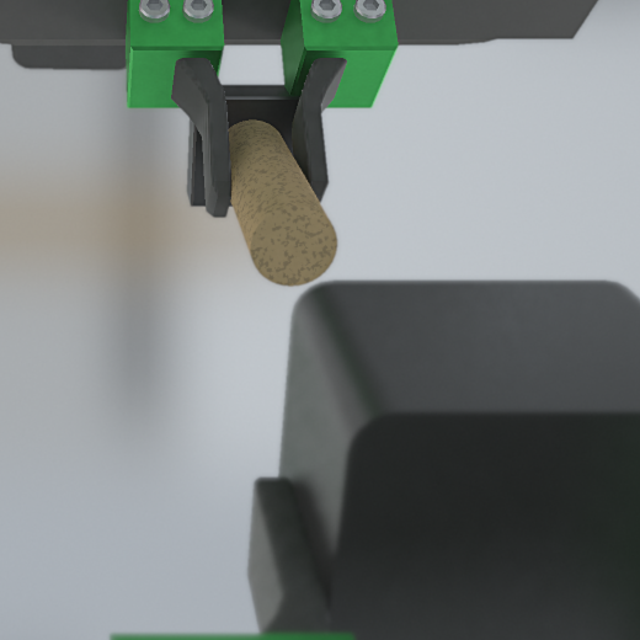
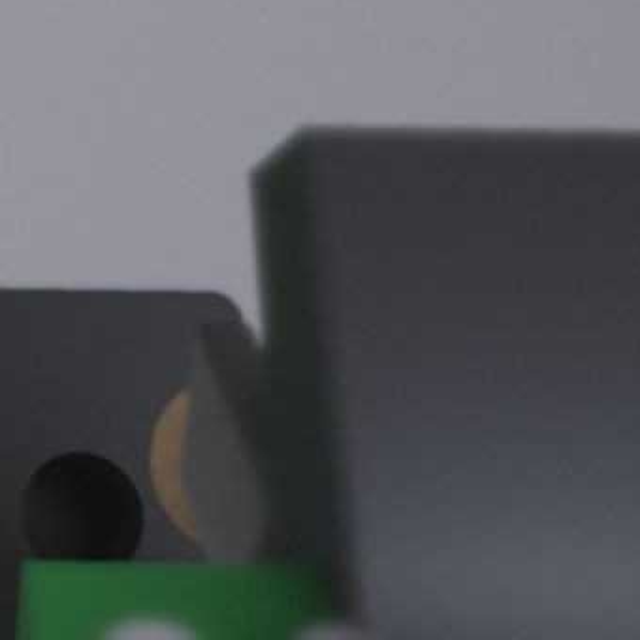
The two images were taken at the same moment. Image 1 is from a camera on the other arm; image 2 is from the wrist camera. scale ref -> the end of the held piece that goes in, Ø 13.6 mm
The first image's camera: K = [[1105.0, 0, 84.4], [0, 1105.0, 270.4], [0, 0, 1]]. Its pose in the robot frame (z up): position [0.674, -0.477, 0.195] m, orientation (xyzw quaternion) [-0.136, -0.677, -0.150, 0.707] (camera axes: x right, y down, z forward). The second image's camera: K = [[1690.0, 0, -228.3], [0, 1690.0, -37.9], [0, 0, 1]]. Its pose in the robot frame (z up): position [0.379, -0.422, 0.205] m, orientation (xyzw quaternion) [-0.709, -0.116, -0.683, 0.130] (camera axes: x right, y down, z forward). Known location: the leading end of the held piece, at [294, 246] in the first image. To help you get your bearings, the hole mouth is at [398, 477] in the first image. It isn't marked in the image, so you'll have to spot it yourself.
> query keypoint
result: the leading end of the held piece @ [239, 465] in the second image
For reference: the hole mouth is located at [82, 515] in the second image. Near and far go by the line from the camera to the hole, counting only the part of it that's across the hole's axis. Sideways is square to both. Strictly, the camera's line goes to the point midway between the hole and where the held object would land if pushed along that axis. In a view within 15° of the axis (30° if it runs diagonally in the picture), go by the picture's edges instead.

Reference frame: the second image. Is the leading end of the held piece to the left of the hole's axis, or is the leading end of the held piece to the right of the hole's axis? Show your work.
Tip at [239, 465], hole at [82, 515]
Gap along the axis ≈ 65.4 mm
Pushed straight in, it lands at [90, 502]
Its miss has a component of 9.0 px right
Scale that way ≈ 8.84 px/mm
Offset = 9.0 / 8.84 = 1.0 mm
Answer: right

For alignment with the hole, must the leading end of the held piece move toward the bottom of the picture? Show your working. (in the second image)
Tip at [239, 465], hole at [82, 515]
Gap along the axis ≈ 65.4 mm
Pushed straight in, it lands at [90, 502]
Its miss has a component of 12.5 px toward the top of the picture
Scale that way ≈ 9.3 px/mm
Offset = 12.5 / 9.3 = 1.3 mm
Answer: yes
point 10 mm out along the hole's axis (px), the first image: [374, 425]
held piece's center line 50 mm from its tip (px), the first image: [249, 152]
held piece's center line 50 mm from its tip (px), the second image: [500, 399]
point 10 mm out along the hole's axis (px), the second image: [98, 511]
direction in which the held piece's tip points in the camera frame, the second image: [0.00, 0.34, 0.94]
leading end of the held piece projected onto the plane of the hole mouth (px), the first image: [406, 488]

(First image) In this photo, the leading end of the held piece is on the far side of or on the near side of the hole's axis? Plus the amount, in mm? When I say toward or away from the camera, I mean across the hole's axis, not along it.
far side, 1.7 mm

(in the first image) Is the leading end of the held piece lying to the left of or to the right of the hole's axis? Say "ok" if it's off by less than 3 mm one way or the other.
ok
